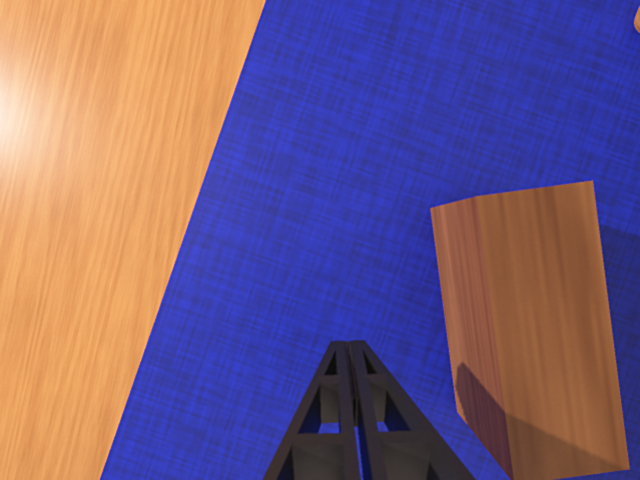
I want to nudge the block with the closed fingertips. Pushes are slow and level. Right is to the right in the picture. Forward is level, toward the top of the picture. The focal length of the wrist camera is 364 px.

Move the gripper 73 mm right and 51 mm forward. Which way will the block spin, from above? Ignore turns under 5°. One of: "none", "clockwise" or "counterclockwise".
clockwise

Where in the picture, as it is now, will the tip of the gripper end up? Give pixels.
(532, 224)

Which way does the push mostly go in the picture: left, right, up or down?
right

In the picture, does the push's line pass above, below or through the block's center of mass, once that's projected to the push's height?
Above it
